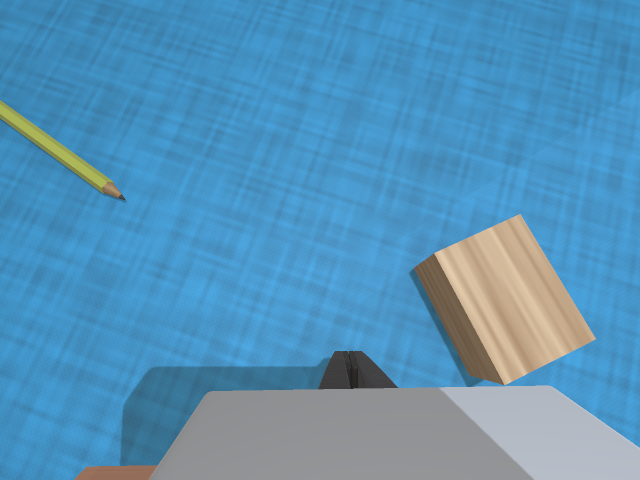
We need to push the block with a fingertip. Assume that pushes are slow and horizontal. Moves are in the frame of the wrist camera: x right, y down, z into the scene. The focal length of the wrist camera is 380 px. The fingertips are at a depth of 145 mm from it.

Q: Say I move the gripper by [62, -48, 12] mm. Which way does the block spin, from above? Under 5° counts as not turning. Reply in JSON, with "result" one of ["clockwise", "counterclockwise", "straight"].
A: {"result": "clockwise"}
